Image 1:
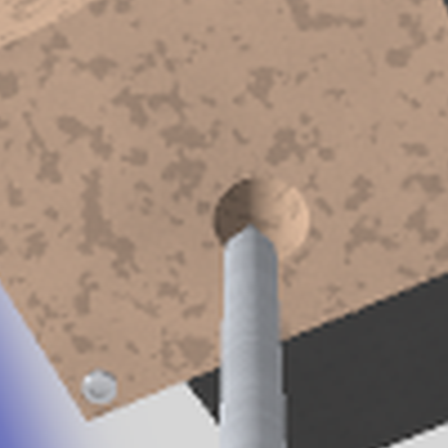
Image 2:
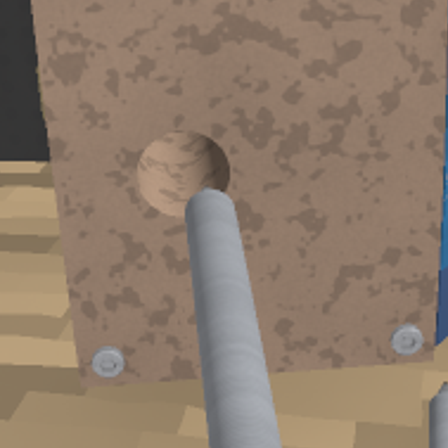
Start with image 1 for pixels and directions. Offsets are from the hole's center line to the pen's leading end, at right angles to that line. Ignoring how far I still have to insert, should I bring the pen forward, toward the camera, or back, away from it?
I should bring it back.
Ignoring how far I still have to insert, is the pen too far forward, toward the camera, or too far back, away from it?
It's too far forward.
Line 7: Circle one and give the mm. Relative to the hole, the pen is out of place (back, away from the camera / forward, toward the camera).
Forward, toward the camera, 2.8 mm
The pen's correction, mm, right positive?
1.7 mm
